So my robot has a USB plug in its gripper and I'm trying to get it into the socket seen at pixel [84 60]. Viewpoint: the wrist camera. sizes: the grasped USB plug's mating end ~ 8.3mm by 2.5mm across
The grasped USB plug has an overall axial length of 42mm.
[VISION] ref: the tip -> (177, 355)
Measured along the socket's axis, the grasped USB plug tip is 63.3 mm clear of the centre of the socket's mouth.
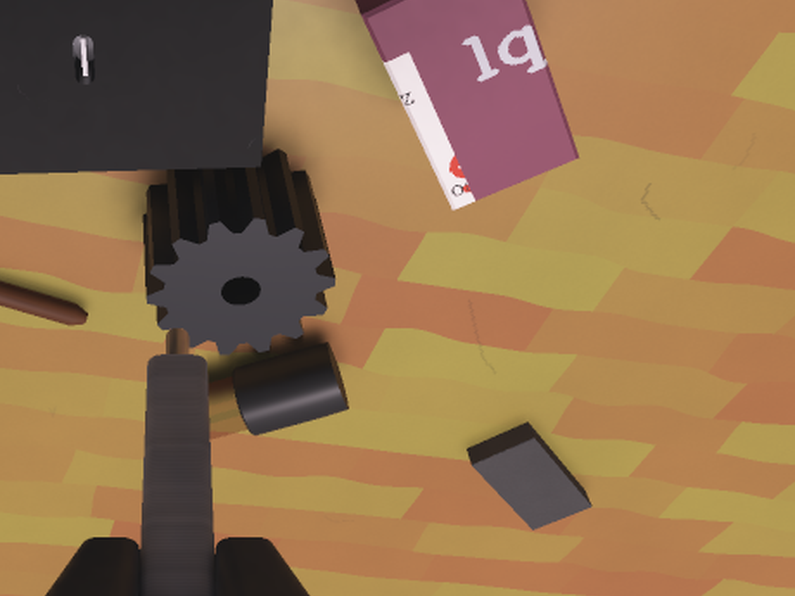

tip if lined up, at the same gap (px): (73, 362)
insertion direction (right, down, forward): [-0.05, -0.65, 0.75]
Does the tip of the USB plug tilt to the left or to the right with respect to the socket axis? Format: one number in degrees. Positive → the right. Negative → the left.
3
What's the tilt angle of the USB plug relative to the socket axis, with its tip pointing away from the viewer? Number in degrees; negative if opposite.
7
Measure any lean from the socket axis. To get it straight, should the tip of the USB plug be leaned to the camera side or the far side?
Lean it 7° to the camera side.
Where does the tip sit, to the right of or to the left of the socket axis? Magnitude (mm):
11.4 mm right
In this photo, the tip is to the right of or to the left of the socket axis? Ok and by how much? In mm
11.4 mm right
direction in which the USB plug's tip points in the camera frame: [0.00, -0.55, 0.83]
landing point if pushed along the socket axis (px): (156, 56)
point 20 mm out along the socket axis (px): (81, 133)
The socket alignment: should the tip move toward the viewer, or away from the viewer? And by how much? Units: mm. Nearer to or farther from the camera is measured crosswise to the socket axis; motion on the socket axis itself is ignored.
0.6 mm away
